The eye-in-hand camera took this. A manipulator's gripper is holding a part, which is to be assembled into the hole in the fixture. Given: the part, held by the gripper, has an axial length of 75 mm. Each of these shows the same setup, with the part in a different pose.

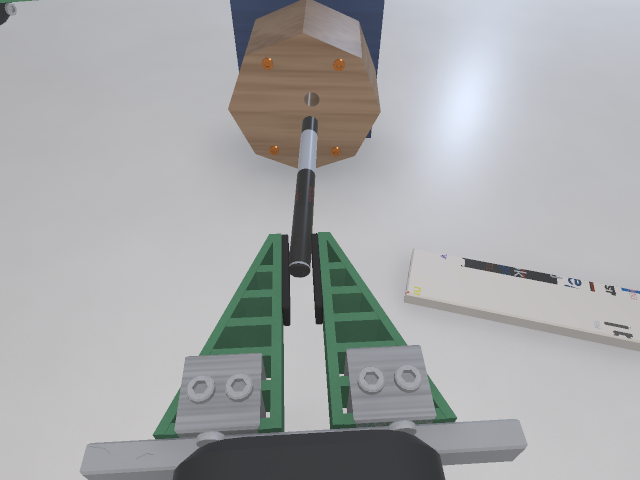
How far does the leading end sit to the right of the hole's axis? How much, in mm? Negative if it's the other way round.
0.0
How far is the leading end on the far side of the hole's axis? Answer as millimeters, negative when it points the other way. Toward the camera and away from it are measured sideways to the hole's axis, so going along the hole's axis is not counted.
0.0
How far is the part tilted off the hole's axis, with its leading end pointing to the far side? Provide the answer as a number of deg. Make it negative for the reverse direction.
0
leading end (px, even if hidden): [310, 122]
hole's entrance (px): [311, 99]

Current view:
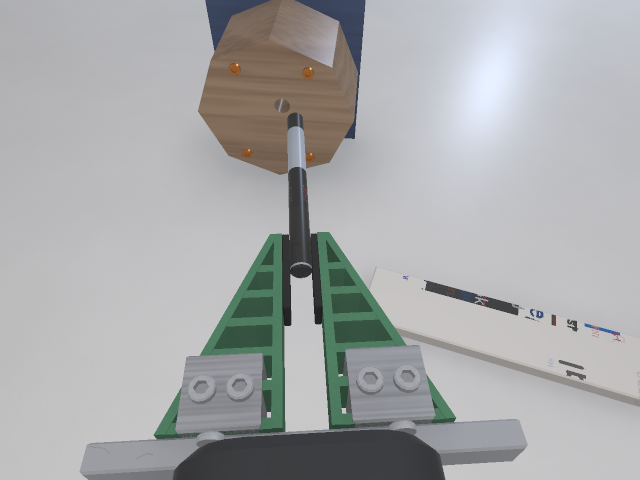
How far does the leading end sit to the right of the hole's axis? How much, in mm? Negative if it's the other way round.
6.1
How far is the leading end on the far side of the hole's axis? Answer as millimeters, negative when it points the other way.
-2.5
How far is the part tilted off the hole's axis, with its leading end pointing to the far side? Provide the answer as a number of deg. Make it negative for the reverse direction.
5
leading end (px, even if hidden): [295, 118]
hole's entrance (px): [282, 105]
